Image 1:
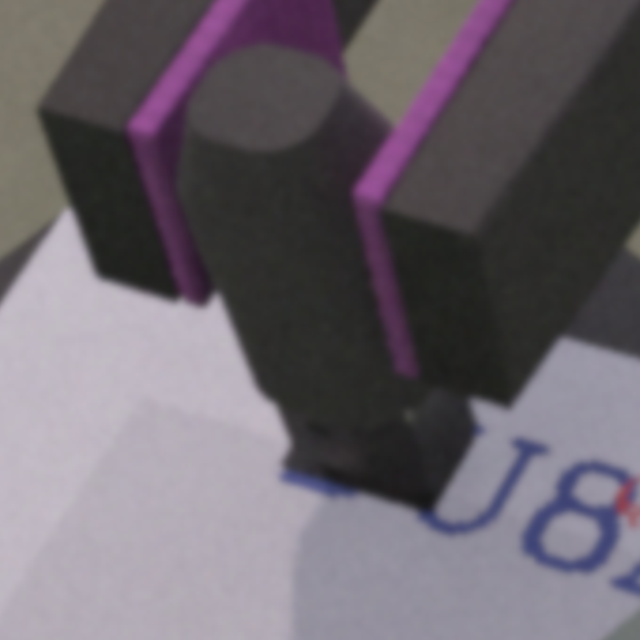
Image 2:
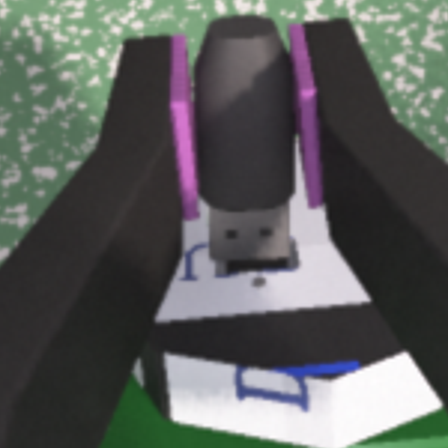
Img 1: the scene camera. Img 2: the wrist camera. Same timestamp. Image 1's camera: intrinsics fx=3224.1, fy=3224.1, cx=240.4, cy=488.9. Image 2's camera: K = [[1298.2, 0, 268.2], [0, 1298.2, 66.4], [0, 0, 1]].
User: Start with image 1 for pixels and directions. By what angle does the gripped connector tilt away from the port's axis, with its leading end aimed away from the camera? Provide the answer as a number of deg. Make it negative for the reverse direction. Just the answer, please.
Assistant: -1
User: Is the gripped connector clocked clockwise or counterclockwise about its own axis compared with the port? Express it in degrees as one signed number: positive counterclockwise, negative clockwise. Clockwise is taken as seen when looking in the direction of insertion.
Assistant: -1
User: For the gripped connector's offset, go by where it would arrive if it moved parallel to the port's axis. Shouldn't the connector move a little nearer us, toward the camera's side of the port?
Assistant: No
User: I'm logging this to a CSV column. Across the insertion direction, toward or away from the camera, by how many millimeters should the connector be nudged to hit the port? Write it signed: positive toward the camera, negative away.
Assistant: -0.6
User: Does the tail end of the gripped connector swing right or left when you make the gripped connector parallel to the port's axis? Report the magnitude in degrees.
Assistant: right, 2°
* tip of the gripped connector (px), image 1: (386, 440)
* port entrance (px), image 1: (378, 450)
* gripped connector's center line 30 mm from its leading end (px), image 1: (278, 138)
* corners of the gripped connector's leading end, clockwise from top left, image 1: (337, 383), (480, 424), (436, 499), (292, 455)
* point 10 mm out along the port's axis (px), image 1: (351, 358)
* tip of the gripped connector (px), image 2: (249, 247)
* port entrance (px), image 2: (256, 256)
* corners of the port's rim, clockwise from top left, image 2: (213, 246), (295, 238), (300, 267), (215, 275)
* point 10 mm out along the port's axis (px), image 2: (251, 195)
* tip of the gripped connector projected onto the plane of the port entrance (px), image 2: (249, 257)
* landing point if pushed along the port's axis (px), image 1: (390, 454)
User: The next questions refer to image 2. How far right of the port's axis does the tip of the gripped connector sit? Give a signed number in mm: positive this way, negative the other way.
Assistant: -0.9
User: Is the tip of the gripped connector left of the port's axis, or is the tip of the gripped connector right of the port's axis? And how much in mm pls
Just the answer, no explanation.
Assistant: left, 0.9 mm
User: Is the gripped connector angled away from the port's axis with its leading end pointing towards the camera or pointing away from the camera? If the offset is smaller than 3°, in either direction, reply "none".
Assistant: none
